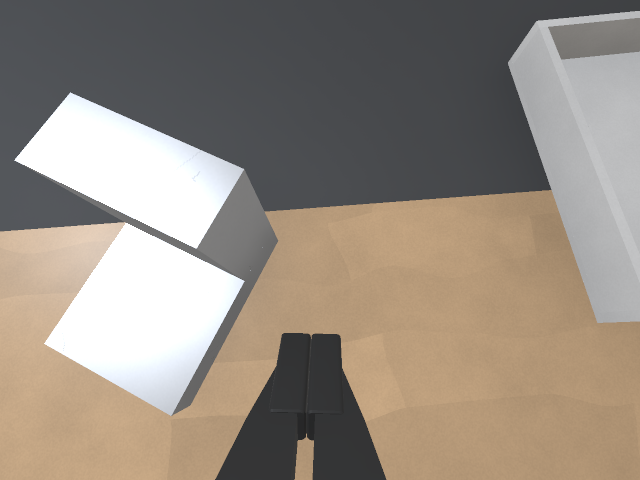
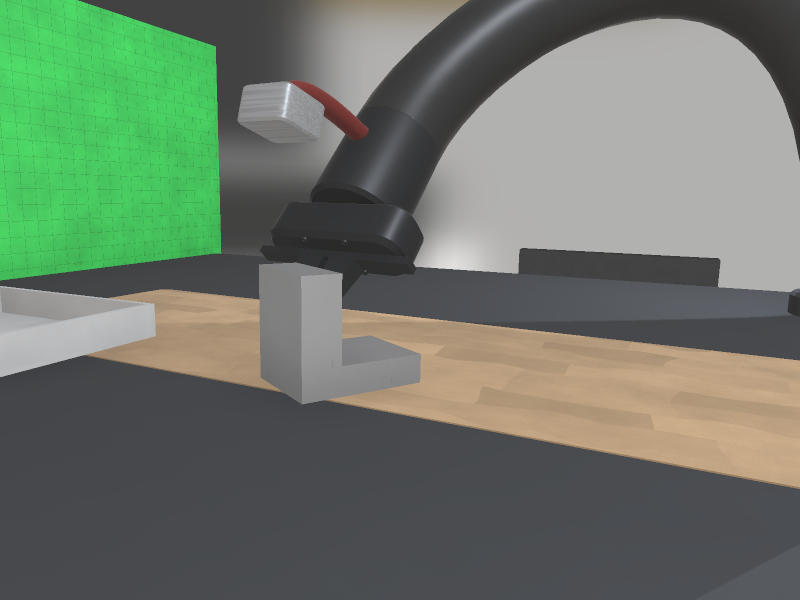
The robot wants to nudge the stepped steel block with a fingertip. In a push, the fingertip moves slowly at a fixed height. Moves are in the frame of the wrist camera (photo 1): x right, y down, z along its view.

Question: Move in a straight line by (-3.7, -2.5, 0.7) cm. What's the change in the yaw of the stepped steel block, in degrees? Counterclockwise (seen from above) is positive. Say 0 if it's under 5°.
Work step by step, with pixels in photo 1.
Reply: The push goes from (311, 346) to (217, 277).
In photo 1, it goes mostly left.
The center of mass is at (172, 251). Projected to the push's height, it's at (186, 258).
The push's line passes through the center of mass.
Pushing left, through the center of mass, slides it with almost no turn.
Answer: 0
